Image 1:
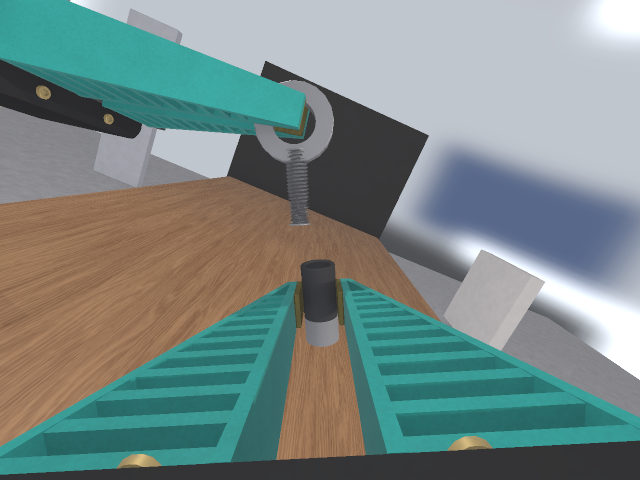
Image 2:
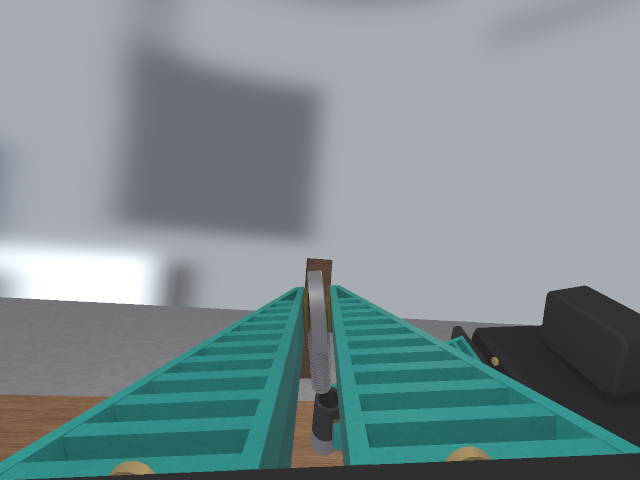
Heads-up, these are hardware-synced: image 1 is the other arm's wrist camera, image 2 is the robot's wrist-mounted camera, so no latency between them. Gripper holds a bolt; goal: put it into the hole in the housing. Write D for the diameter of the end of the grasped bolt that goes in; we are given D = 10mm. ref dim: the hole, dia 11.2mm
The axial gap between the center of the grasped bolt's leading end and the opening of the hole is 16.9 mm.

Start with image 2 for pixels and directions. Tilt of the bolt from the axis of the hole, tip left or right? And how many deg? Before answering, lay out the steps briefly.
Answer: Tip at [321, 385]
50 mm back along its center line: [316, 300]
If it were straight, that would be at [331, 300]
The difference has a component of 14.9 px left
At about 2.34 px/mm, that's 14.9 / 2.34 = 6.4 mm
Its back end leans asin(6.4 / 50) = 7° that way, so its tip points right
So: right, 7°

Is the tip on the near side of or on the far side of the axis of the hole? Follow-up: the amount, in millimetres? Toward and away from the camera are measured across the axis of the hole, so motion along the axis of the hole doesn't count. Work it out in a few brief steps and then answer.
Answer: Image 2: tip at [321, 385], hole at [329, 397]
Image 1: tip at [299, 225], hole at [317, 263]
Let g be the gap along the axis, d the offset away from image 2's camera, and s the offset to the right in image 2
s ≈ -4.5 mm
In image 2 it looks 4.5 mm out along the axis: 0.64 g + 0.77 d + 0.01 s = 4.5
In image 1 it looks 17.9 mm out along the axis: 0.96 g - 0.06 d - 0.28 s = 17.9
Solving: g = 16.8 mm, d = -8.1 mm
So: near side, 8.1 mm
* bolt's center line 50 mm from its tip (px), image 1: [293, 111]
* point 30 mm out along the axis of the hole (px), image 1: [312, 195]
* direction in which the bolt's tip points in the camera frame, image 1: [0.05, 1.00, 0.08]
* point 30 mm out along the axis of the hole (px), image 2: [334, 354]
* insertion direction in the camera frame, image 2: [-0.08, 0.92, 0.39]
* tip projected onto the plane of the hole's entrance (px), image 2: [319, 409]
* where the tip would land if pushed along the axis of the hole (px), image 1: [302, 261]

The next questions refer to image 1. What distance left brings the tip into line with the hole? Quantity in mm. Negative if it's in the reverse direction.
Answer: -6.6

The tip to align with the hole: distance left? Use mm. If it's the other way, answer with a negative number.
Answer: -6.6

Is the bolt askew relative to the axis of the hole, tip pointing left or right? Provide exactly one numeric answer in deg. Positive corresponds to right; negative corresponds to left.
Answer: -1

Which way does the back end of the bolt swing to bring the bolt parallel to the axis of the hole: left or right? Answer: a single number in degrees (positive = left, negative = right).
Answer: 1
